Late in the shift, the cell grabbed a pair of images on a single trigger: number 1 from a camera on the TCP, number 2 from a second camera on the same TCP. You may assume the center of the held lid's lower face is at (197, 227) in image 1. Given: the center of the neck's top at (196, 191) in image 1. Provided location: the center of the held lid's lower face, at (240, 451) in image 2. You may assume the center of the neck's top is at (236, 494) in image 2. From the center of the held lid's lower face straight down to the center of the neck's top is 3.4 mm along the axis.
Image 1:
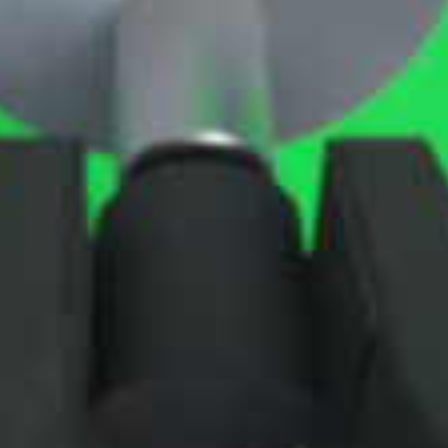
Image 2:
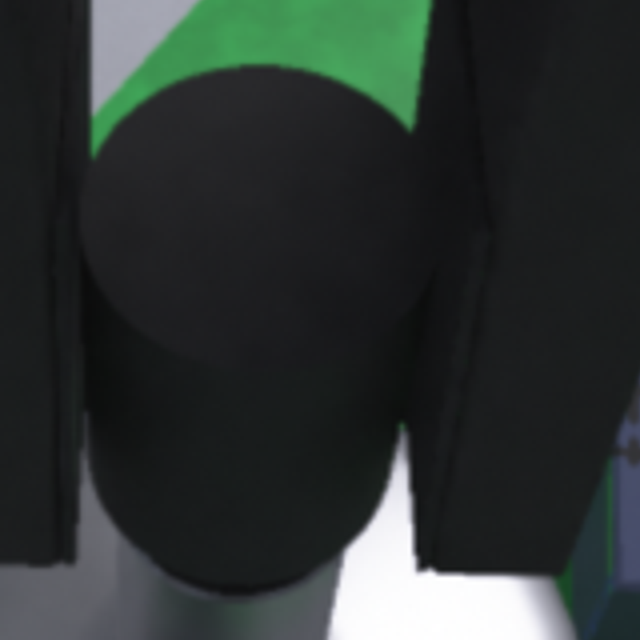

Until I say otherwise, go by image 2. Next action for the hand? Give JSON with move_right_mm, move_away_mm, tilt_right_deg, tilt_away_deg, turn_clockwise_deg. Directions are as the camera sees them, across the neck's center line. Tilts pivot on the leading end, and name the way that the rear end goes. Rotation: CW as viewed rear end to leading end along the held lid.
{"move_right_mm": 0.1, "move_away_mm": -0.1, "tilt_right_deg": 1, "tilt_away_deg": 0, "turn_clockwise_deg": 0}
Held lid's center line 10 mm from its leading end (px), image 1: (202, 347)
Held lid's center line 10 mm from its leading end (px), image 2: (252, 311)
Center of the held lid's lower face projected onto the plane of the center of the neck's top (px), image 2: (235, 493)
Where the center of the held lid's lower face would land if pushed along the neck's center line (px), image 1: (195, 190)
